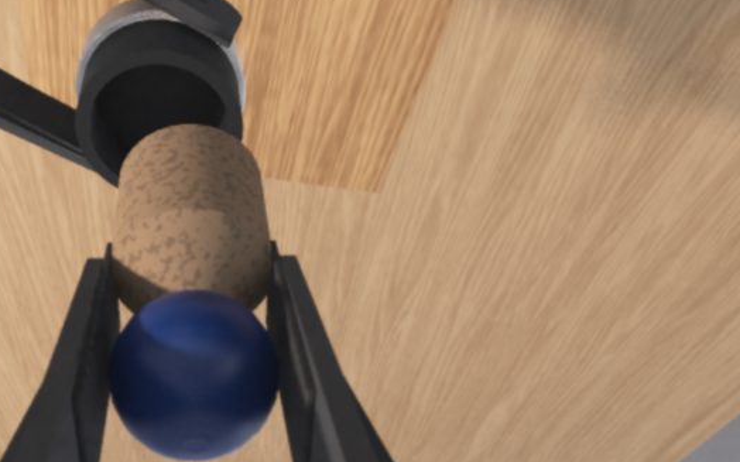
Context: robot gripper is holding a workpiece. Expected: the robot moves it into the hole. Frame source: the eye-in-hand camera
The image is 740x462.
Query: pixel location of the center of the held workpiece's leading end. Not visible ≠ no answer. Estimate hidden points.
(191, 186)
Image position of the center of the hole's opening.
(160, 131)
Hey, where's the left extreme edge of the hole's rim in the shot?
(89, 128)
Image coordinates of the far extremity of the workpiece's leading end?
(189, 239)
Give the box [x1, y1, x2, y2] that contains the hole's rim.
[89, 64, 229, 189]
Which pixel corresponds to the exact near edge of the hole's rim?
(159, 64)
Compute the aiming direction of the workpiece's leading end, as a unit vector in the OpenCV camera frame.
[-0.05, -0.69, 0.72]
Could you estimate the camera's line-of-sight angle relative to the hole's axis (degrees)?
30.2°
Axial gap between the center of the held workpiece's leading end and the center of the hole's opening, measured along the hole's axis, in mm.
23.9 mm
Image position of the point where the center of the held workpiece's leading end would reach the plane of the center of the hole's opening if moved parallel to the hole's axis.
(189, 118)
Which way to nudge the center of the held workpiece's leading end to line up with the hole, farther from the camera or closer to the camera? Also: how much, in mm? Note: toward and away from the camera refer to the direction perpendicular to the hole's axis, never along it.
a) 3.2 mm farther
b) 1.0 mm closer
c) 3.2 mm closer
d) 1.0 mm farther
a
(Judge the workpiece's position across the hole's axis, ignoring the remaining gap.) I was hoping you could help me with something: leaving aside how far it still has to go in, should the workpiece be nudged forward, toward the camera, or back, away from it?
back
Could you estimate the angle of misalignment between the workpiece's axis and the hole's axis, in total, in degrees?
0.0°
